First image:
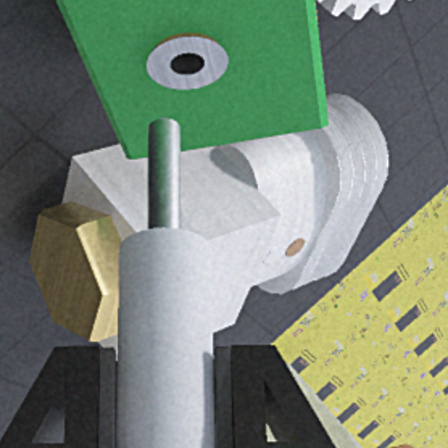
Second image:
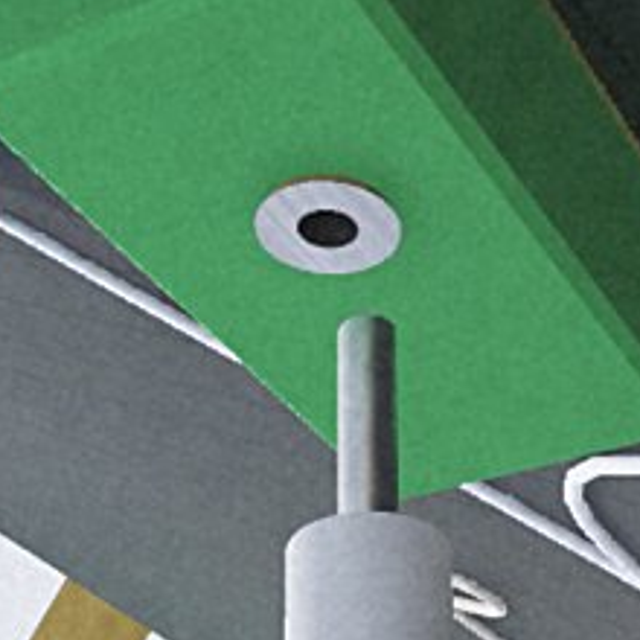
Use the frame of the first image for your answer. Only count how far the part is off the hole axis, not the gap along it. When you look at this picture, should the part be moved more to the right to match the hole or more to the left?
right
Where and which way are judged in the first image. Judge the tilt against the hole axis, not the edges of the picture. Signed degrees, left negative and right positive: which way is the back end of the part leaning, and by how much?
-3°
